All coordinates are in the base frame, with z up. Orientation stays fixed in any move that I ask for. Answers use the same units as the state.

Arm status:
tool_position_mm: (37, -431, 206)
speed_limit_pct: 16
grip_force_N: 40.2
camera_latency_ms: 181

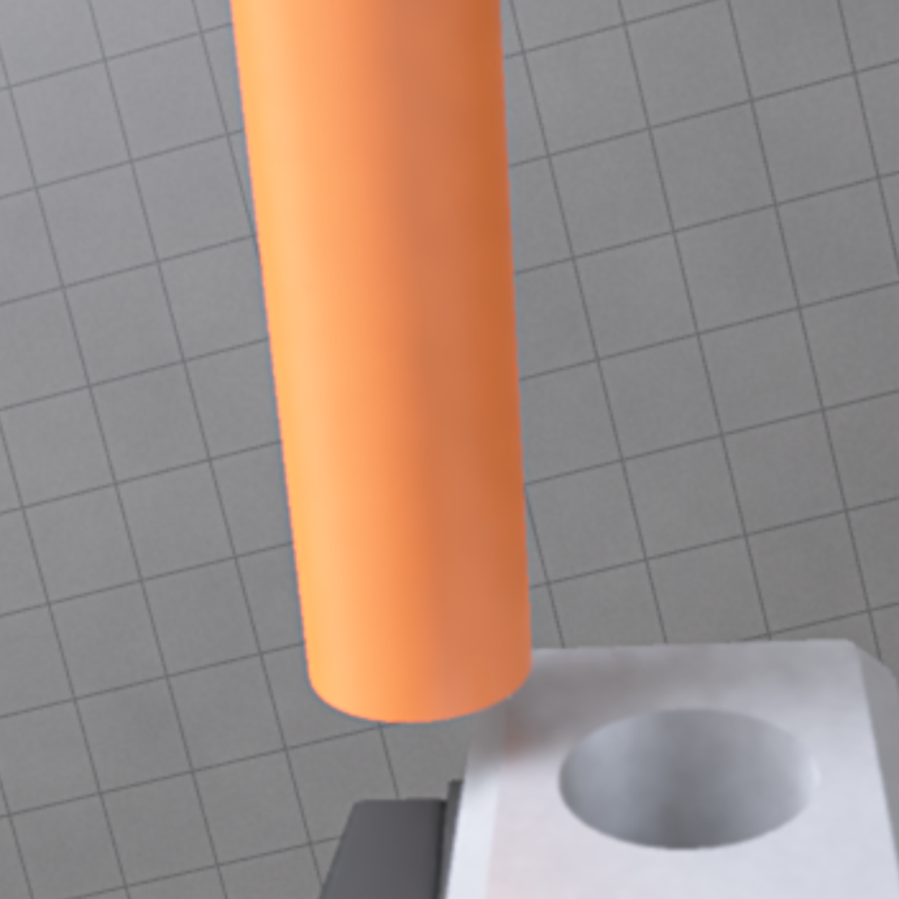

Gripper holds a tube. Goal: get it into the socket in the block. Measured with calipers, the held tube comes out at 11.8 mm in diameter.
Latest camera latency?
181 ms
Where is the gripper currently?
(37, -431, 206)
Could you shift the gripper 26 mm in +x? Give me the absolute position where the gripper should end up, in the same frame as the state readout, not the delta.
(63, -431, 206)
